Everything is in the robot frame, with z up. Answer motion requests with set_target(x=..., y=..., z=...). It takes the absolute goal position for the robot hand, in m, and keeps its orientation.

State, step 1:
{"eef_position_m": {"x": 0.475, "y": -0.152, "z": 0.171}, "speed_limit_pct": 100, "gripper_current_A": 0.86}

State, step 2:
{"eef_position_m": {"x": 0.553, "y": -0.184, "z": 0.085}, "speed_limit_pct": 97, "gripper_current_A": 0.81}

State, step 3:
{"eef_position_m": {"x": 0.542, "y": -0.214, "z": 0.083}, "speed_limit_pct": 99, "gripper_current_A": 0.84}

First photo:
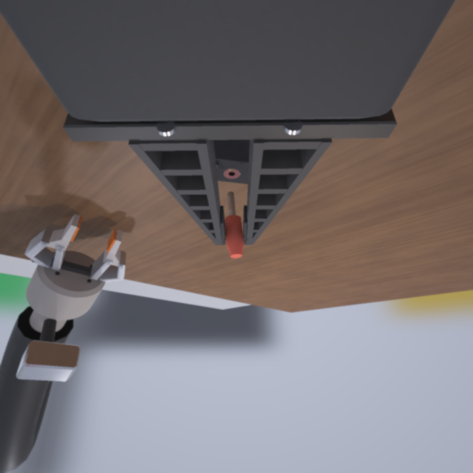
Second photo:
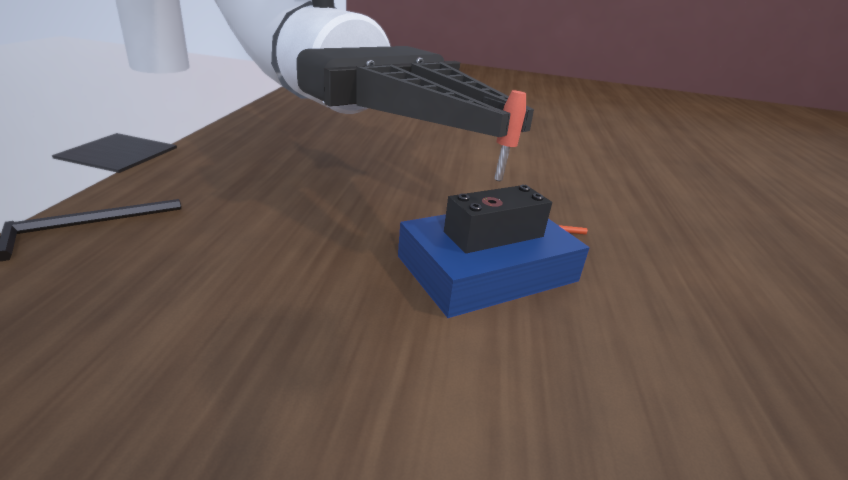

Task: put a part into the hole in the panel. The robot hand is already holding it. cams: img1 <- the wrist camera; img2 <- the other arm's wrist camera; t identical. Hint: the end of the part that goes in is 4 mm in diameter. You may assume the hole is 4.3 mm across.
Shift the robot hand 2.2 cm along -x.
set_target(x=0.520, y=-0.214, z=0.083)

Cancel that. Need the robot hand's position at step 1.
{"x": 0.475, "y": -0.152, "z": 0.171}

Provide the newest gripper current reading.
0.84 A
